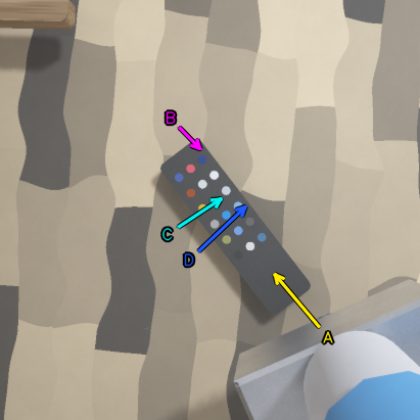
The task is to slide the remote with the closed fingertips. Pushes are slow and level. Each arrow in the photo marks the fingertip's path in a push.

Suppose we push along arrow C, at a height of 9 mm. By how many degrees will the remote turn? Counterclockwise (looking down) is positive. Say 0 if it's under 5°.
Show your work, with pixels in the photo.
The push goes from [178, 226] to [220, 199].
In the photo, it goes mostly right.
The center of mass is at [236, 226].
The push's line passes above the center of mass.
Pushing right, above the center of mass, turns it clockwise.
Answer: -23
